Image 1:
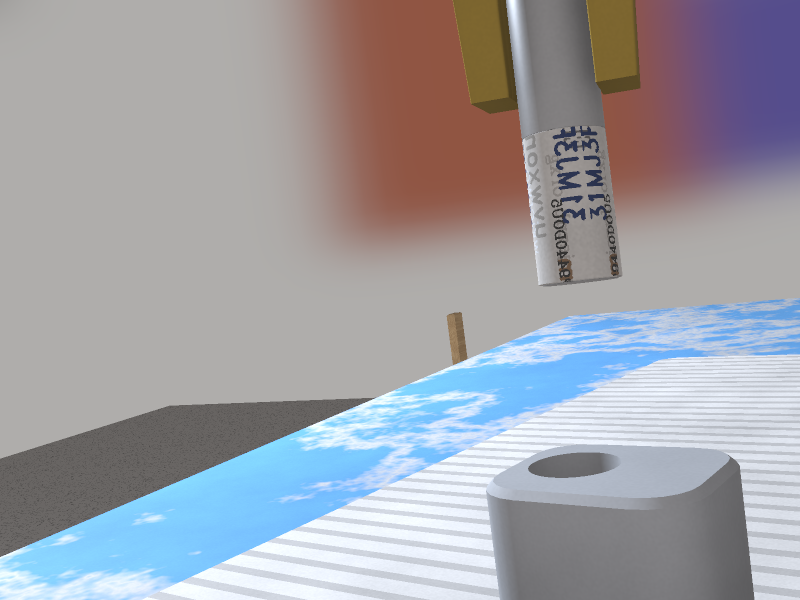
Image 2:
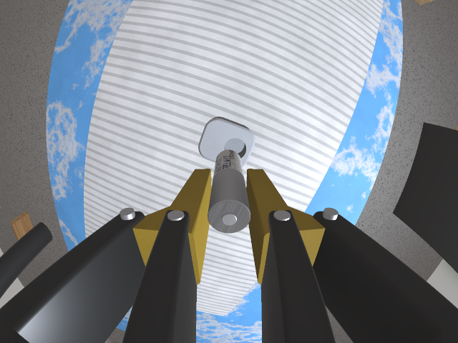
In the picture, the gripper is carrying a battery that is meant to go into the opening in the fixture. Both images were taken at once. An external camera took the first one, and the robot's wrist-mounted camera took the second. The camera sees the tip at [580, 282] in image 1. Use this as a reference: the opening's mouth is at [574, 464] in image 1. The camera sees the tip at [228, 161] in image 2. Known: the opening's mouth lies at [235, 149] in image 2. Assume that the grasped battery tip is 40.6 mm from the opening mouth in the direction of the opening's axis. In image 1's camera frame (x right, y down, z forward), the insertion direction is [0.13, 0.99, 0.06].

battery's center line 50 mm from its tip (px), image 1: [554, 58]
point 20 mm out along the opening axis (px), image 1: [563, 376]
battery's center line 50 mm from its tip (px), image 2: [228, 199]
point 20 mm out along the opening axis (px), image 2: [235, 154]
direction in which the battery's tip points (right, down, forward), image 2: [-0.01, -0.41, 0.91]
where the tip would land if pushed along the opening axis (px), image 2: [228, 149]
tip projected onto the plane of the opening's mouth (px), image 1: [602, 462]
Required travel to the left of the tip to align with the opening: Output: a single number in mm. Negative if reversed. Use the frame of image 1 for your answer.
6.1
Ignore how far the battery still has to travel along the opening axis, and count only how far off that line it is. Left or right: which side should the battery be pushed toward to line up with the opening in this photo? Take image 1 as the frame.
left
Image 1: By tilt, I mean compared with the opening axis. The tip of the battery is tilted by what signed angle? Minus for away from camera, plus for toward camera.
+5°
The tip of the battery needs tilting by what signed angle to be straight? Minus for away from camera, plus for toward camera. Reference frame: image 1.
-5°
